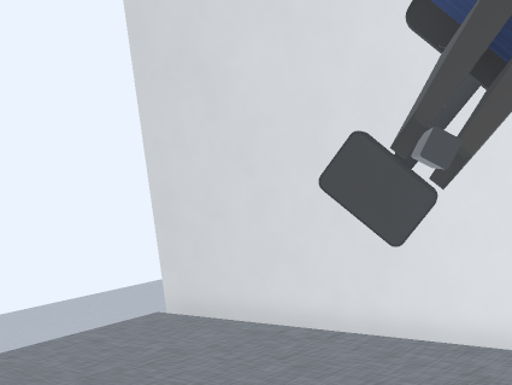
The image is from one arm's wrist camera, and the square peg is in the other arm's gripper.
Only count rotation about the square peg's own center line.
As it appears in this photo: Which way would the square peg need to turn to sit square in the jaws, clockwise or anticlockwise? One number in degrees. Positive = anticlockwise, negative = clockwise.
-10.1
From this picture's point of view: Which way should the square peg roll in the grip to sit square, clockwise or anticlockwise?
Clockwise
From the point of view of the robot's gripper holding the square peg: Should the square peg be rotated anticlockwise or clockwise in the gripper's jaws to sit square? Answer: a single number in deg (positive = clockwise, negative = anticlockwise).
-10.1
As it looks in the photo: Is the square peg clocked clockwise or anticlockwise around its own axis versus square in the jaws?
Anticlockwise
